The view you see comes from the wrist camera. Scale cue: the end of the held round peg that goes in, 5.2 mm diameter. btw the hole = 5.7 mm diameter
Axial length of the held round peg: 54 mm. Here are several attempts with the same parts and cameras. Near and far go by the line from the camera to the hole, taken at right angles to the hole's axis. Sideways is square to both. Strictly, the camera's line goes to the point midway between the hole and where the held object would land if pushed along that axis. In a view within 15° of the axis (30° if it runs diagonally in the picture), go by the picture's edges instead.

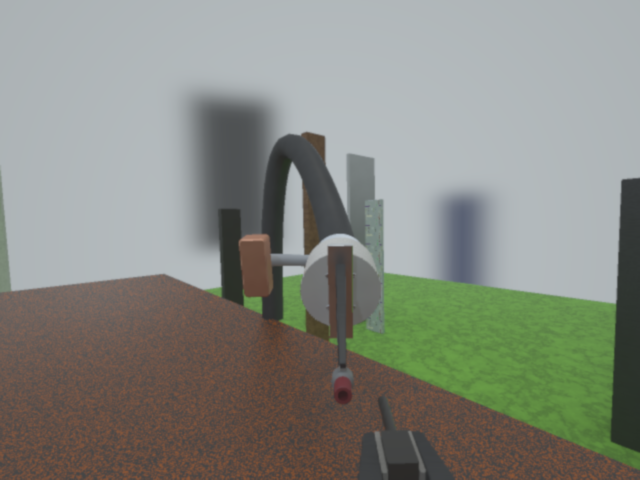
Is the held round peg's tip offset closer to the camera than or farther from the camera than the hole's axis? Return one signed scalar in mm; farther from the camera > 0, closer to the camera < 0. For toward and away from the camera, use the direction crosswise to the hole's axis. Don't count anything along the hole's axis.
5.2
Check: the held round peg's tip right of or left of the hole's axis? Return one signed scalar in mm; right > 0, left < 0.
20.7
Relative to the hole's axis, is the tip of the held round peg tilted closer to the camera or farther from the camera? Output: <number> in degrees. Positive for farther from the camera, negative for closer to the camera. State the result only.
1

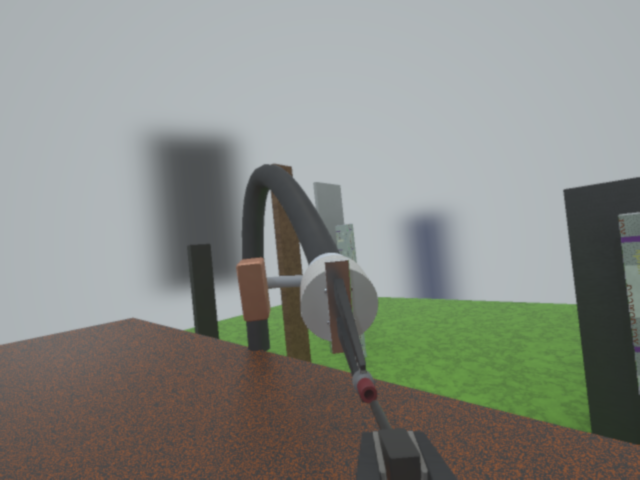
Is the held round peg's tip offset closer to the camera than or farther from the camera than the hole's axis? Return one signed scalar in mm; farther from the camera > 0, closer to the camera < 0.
2.1
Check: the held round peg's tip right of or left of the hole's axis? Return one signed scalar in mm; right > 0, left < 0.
0.4
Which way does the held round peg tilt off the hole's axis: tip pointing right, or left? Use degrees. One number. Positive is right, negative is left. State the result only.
0
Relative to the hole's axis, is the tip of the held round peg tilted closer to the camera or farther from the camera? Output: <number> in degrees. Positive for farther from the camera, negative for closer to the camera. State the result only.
0

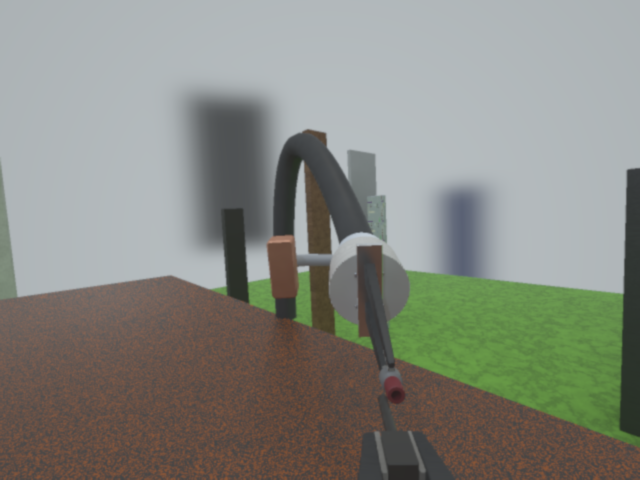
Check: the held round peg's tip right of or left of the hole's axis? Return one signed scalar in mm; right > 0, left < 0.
-7.8
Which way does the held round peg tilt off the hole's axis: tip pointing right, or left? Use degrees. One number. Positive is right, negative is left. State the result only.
0
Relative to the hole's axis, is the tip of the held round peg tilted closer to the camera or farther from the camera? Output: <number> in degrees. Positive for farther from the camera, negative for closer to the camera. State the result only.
0

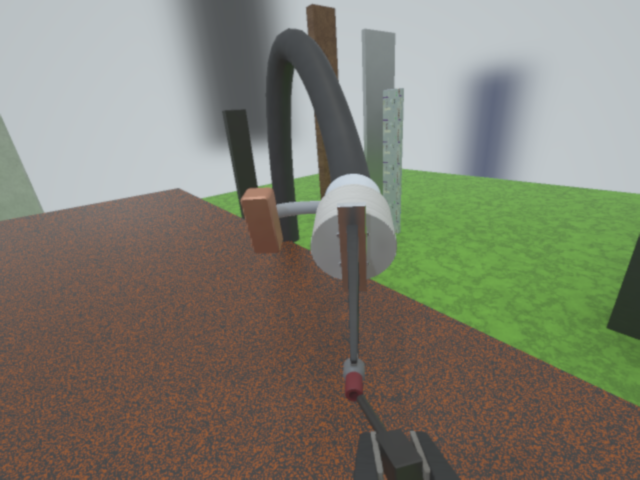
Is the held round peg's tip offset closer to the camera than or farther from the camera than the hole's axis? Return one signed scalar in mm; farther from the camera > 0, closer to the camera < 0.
-1.5
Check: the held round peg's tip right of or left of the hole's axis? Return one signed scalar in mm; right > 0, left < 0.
3.8
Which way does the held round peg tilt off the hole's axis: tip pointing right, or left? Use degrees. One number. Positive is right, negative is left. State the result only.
-18
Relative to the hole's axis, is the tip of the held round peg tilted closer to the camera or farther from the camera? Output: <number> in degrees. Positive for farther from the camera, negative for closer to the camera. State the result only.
18

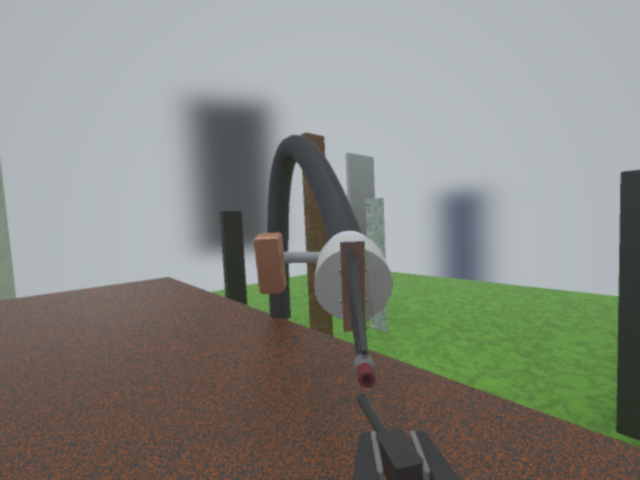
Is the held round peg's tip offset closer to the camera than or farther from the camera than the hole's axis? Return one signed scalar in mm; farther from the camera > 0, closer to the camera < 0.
3.9
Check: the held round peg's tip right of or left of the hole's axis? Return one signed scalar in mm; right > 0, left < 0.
-4.5
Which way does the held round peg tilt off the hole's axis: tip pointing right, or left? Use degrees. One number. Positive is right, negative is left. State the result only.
-14
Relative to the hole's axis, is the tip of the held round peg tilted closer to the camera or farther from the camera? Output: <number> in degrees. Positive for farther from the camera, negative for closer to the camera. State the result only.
-5

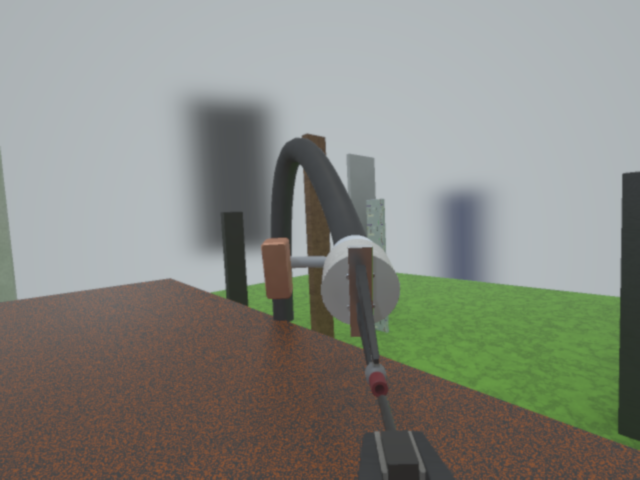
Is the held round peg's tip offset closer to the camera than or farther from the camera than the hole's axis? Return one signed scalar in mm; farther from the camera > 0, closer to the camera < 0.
0.0
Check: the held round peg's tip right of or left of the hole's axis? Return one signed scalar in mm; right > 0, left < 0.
0.0
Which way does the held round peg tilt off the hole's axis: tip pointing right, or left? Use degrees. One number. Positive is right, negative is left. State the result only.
0
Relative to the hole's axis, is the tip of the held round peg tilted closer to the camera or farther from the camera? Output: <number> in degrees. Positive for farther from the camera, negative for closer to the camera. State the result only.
0

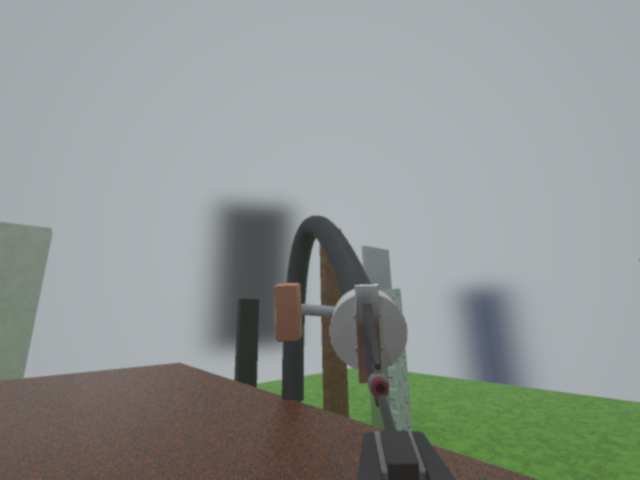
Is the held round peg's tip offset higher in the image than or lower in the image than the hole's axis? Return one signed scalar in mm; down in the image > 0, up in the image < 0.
3.8
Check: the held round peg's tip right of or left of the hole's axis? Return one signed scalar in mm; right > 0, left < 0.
0.1
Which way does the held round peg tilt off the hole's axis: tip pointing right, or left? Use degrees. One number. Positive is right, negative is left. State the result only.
-3
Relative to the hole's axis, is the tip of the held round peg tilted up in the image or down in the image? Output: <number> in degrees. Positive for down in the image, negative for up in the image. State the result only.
-18

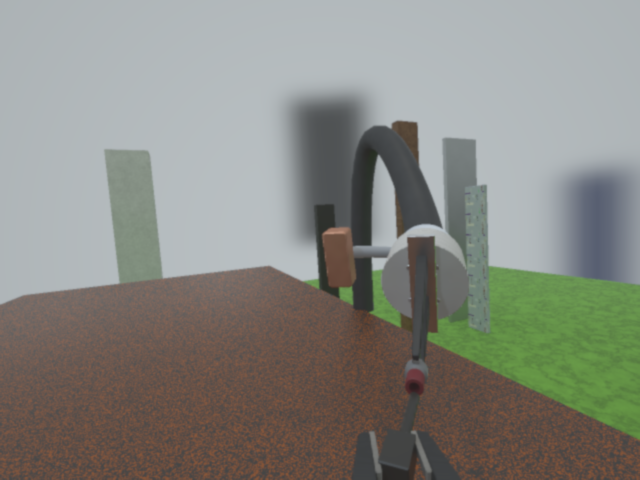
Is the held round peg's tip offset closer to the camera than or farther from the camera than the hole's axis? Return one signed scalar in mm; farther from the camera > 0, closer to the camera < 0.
3.8
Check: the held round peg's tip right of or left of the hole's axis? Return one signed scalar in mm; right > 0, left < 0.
0.7
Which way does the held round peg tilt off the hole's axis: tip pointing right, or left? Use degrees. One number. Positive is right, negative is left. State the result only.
4
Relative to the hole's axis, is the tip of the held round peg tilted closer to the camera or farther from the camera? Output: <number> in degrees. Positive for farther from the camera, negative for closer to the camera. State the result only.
-4
